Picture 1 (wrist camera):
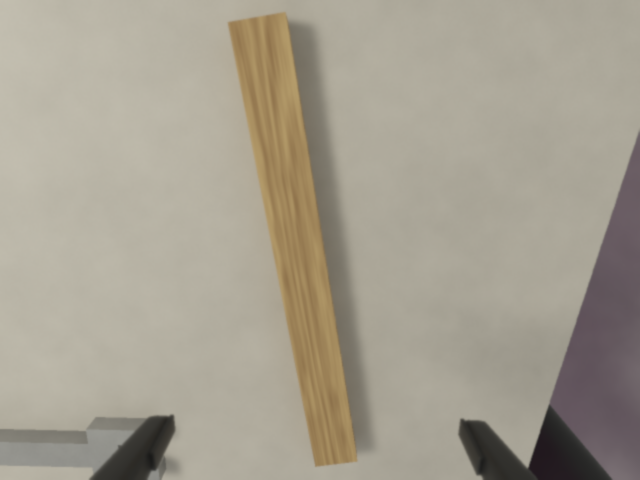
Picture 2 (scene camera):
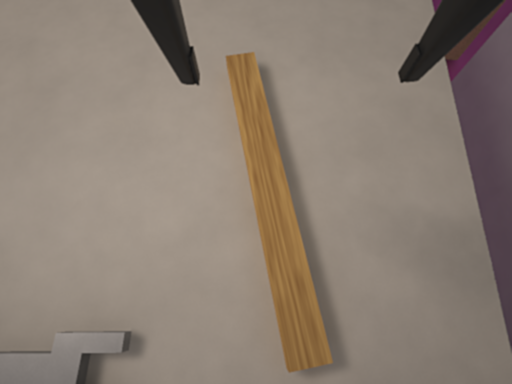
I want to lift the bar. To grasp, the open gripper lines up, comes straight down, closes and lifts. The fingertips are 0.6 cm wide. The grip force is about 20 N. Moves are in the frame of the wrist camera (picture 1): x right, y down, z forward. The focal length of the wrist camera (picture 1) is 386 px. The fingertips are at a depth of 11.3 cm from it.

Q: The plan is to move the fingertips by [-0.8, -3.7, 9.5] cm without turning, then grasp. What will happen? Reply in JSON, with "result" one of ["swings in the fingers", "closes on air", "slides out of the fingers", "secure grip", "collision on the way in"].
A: {"result": "closes on air"}

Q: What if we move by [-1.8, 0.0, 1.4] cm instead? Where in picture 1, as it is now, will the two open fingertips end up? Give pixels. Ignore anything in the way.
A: [138, 401] and [389, 405]

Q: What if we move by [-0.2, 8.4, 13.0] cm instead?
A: [249, 458] and [381, 460]

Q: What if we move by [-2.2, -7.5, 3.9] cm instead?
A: [156, 185] and [368, 188]

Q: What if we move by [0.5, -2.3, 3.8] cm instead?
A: [224, 318] and [437, 321]

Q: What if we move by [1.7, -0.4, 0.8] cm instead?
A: [238, 397] and [503, 401]

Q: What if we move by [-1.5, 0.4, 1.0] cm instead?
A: [138, 420] and [400, 424]

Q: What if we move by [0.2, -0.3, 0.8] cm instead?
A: [190, 401] and [455, 405]
